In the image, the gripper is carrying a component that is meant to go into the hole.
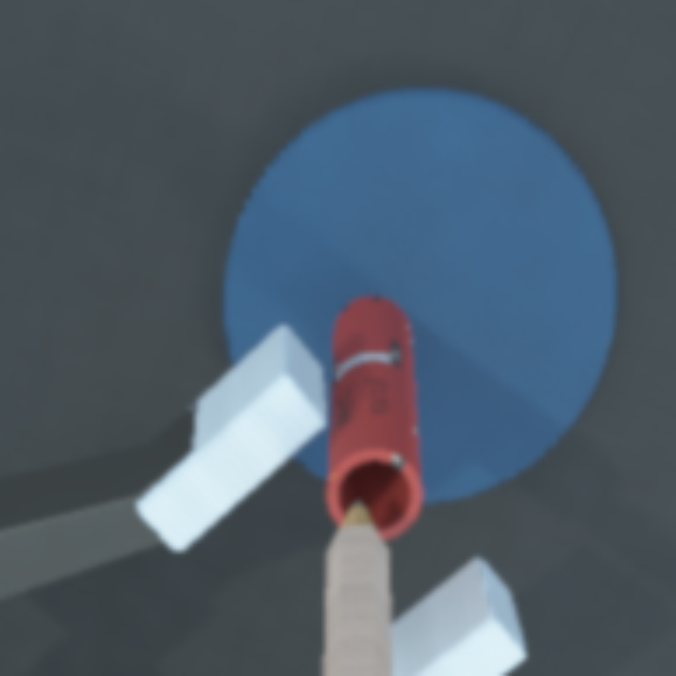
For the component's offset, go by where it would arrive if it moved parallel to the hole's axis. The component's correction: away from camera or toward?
Toward the camera.
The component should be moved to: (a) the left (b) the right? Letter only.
b
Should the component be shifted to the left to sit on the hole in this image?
No
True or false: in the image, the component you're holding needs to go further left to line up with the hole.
False
